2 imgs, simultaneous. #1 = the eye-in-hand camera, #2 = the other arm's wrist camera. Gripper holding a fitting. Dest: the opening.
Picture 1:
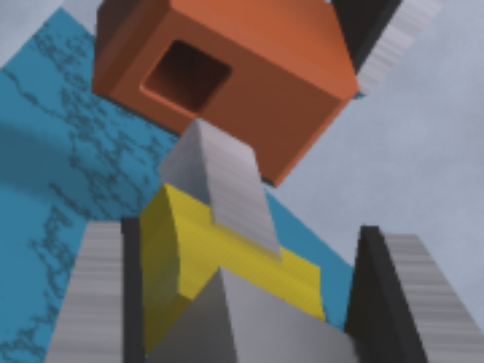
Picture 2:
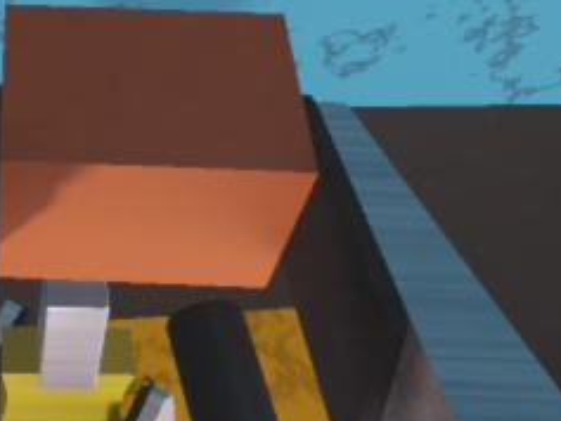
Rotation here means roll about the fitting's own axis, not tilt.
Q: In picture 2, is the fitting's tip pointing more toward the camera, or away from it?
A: toward
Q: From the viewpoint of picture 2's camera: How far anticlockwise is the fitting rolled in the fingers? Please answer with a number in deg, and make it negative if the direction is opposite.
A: 30
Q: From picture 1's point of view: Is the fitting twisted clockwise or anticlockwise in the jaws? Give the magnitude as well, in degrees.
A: 30° clockwise
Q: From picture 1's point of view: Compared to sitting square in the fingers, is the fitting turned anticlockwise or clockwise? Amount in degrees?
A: 30° clockwise
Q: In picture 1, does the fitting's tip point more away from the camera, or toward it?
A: away
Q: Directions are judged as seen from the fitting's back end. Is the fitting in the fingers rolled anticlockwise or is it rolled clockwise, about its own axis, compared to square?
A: clockwise
